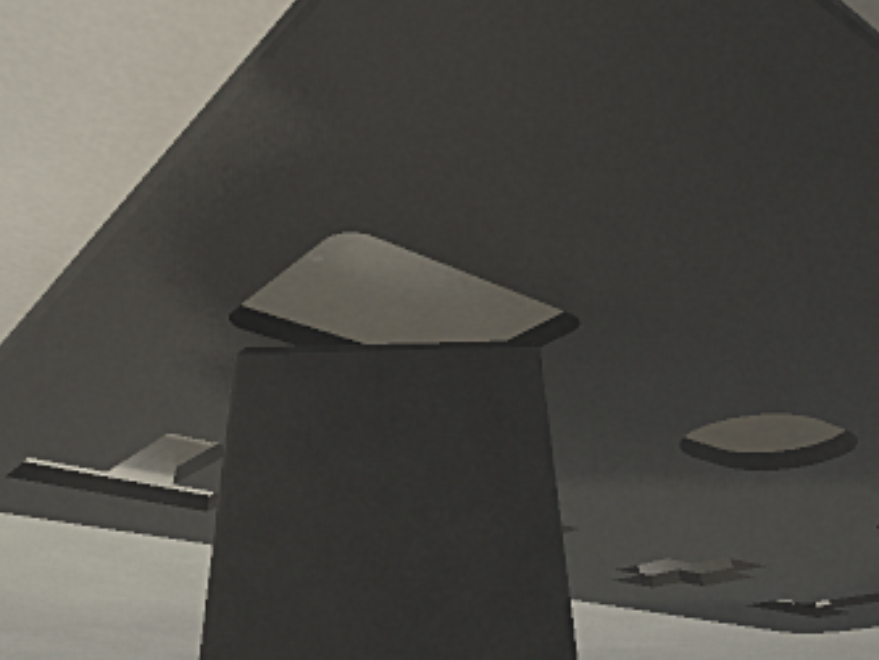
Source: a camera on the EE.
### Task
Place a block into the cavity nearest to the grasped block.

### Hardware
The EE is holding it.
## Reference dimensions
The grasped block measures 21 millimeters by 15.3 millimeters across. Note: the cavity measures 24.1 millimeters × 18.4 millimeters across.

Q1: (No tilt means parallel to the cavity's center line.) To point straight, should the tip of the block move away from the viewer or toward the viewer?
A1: away
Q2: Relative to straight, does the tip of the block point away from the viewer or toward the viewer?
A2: toward
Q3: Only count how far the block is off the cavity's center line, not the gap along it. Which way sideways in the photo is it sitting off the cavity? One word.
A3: left
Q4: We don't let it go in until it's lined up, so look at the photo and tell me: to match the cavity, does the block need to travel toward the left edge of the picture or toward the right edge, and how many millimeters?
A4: Toward the right edge, 1.1 mm
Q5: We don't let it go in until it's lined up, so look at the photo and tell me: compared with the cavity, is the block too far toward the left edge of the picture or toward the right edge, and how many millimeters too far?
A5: Toward the left edge, 1.1 mm
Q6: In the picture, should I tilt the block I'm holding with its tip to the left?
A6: No
